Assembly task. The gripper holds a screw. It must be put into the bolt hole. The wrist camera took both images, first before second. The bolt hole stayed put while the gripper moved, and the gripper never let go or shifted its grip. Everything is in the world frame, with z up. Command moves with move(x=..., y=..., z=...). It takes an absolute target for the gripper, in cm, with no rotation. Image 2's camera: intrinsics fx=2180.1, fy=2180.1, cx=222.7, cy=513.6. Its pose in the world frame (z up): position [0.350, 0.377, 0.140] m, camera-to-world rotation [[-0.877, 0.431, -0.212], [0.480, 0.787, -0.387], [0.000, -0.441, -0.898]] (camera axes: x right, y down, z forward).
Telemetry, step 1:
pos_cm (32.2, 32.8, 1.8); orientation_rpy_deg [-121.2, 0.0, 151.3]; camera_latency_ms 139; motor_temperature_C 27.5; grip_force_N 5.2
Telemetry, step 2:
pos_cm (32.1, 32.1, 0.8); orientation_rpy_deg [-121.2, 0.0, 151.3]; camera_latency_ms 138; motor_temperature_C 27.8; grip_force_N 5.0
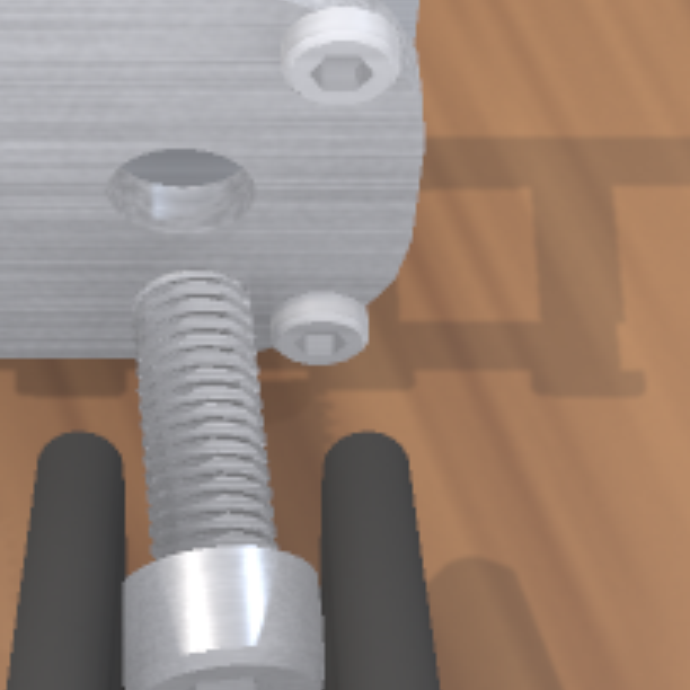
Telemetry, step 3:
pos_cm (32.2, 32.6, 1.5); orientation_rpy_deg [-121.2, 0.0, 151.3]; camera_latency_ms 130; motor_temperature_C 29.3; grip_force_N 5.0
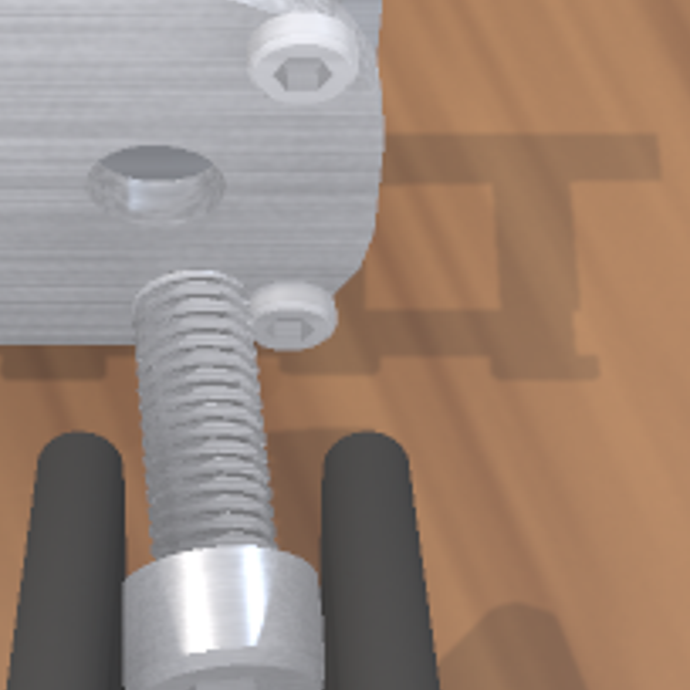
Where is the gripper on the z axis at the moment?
1.5
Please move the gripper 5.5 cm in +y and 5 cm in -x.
move(x=27.2, y=38.1, z=1.5)
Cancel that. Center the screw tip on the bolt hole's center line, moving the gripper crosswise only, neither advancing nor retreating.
move(x=32.4, y=32.5, z=1.9)
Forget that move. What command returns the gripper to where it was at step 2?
move(x=32.1, y=32.1, z=0.8)
